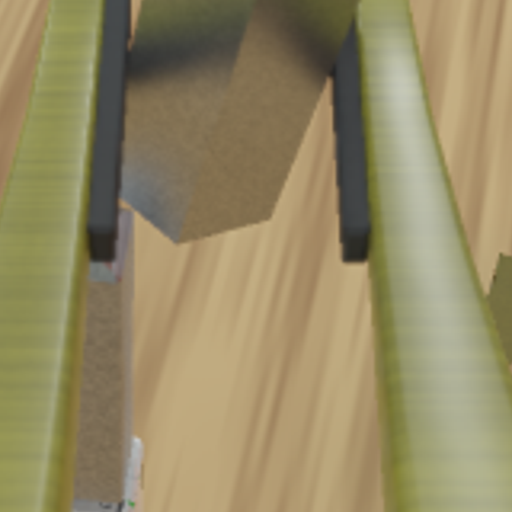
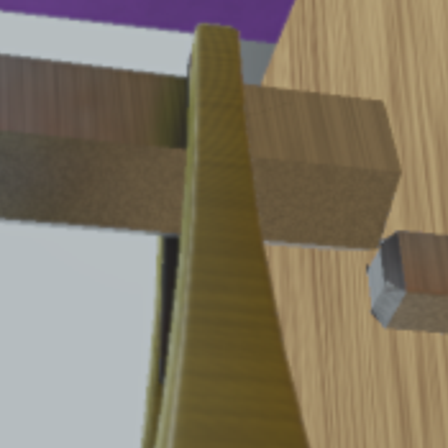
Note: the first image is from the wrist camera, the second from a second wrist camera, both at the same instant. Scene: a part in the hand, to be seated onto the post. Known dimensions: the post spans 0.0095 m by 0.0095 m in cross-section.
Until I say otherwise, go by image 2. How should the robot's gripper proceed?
Tilt the part's tail end 11° farther from the camera, pivoting on its leading end. Shift the part 12.4 mm down in the image and 4.1 mm farther from the camera. Then guide it straight on.
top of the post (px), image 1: (83, 229)
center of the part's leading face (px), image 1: (193, 159)
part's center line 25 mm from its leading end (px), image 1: (234, 27)
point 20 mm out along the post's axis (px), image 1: (79, 108)
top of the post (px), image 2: (375, 277)
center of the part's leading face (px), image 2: (362, 177)
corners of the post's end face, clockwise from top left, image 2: (381, 235), (388, 288), (370, 320), (364, 268)
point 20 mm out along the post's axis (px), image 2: (222, 264)
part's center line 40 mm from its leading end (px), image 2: (51, 145)
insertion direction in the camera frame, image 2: [0.98, 0.11, 0.15]
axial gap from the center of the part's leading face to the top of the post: 4.0 mm
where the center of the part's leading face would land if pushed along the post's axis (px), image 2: (393, 180)
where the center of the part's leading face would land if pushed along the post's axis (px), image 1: (192, 182)
